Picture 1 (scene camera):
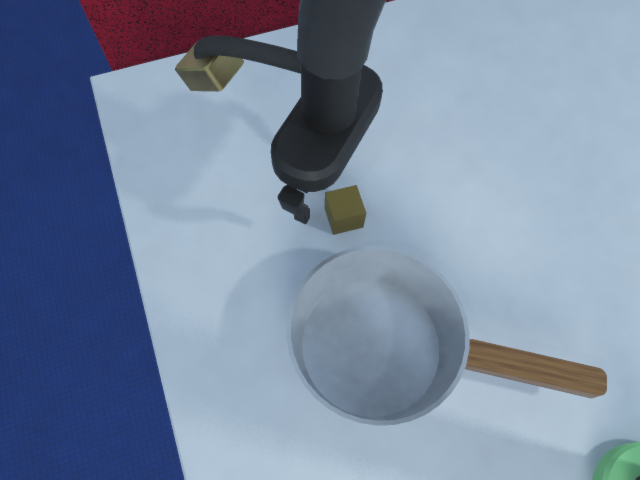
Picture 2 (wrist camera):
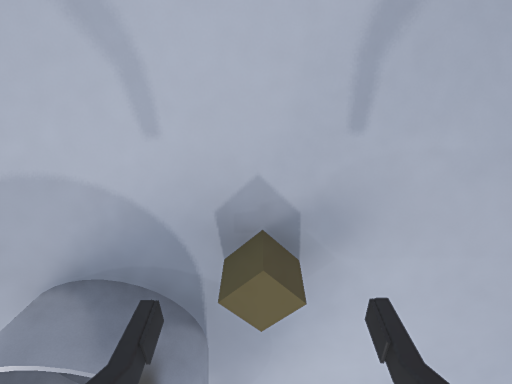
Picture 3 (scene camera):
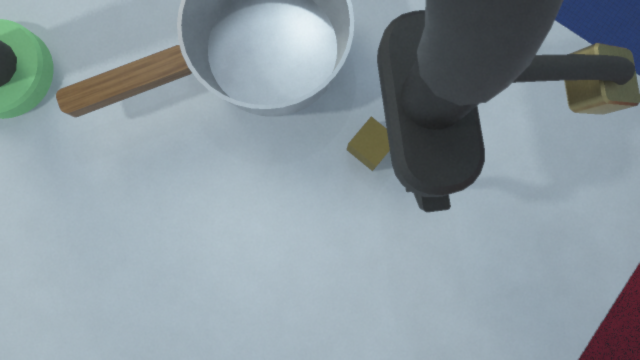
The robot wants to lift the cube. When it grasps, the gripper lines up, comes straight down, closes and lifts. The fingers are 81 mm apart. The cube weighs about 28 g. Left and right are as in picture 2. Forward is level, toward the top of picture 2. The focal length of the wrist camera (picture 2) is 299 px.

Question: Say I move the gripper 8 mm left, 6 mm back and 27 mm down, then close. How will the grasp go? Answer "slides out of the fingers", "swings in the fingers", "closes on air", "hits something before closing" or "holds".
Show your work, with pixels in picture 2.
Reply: Open fingertips: (162, 272) and (329, 271)
Their height above the table: 27 mm
Way in: clear.
The fingers overlap it by 5 mm from their tips.
They meet a corner or a slope.
That's too steep for friction to hold.
Answer: slides out of the fingers

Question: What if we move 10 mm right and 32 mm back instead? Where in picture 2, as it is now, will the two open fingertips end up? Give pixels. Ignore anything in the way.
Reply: (194, 357) and (376, 356)

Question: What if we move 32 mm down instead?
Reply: (180, 255) and (345, 253)

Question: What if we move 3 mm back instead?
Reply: (162, 314) and (365, 312)

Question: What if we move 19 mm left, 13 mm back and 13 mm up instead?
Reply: (107, 361) and (320, 360)

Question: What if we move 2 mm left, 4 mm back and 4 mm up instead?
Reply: (155, 327) and (363, 325)

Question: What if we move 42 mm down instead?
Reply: (184, 242) and (341, 240)

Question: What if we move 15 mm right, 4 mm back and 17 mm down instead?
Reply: (207, 285) and (386, 283)
